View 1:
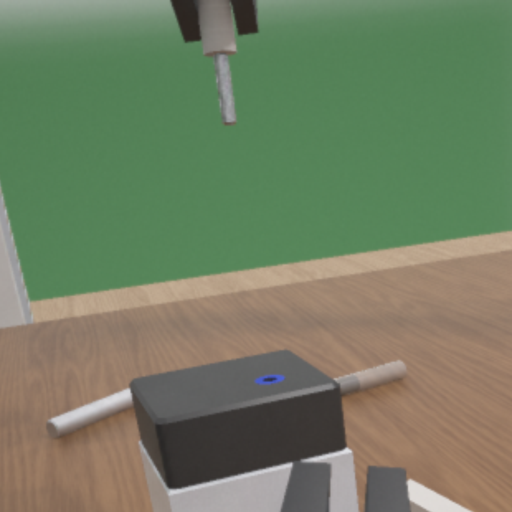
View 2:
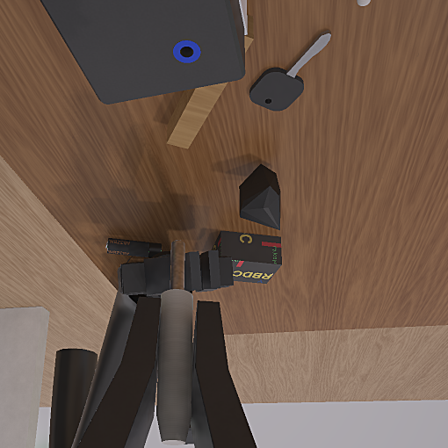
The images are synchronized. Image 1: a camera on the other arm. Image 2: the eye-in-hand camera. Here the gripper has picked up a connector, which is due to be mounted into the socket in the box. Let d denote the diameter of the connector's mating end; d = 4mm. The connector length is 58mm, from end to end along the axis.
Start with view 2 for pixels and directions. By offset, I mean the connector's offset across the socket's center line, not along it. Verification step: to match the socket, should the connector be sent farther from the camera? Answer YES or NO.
YES
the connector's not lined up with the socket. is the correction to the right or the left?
to the right
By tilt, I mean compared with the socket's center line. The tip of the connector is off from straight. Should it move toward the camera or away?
toward
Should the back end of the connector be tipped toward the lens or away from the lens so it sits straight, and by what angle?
Away from the lens, 6°
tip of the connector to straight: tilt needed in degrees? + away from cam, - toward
-6°
